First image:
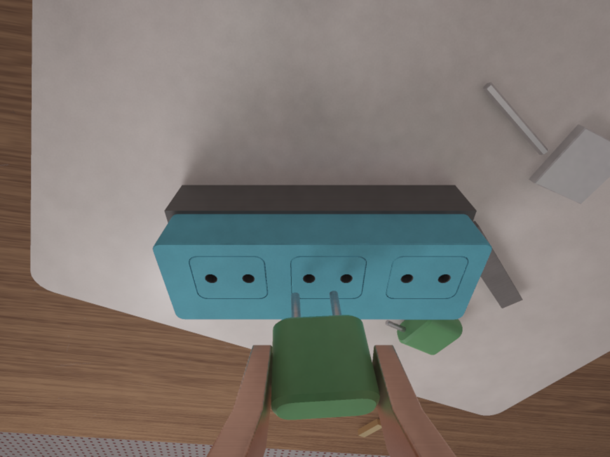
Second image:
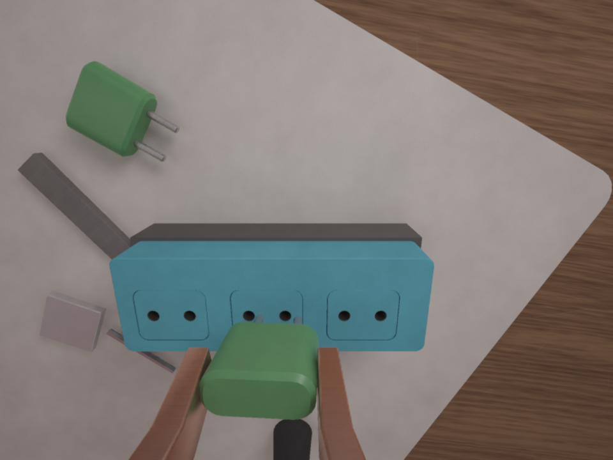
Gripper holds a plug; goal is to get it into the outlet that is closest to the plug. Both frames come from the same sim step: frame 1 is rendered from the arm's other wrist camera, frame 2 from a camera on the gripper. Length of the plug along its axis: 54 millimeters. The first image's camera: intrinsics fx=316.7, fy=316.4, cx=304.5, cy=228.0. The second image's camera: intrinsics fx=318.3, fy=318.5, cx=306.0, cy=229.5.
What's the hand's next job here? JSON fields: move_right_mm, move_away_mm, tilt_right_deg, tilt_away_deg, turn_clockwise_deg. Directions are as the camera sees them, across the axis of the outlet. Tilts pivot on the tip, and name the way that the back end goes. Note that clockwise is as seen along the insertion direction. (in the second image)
{"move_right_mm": -6.3, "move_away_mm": 4.3, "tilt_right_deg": 4, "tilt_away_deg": 3, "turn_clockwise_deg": 0}

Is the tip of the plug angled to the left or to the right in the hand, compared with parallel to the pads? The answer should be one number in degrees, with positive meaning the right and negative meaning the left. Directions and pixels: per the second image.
3
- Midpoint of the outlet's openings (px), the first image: [327, 278]
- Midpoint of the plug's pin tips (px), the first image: [314, 293]
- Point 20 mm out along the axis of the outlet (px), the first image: [330, 309]
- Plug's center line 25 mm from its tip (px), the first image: [319, 339]
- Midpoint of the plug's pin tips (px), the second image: [279, 318]
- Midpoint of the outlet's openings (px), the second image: [267, 315]
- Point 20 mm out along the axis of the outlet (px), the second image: [261, 339]
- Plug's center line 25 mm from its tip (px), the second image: [270, 348]
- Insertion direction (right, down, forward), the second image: [0.00, -0.29, 0.96]
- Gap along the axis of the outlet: 7.5 mm
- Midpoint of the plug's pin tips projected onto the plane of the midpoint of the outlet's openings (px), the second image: [280, 310]
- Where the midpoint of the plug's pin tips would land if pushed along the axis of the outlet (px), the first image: [313, 282]
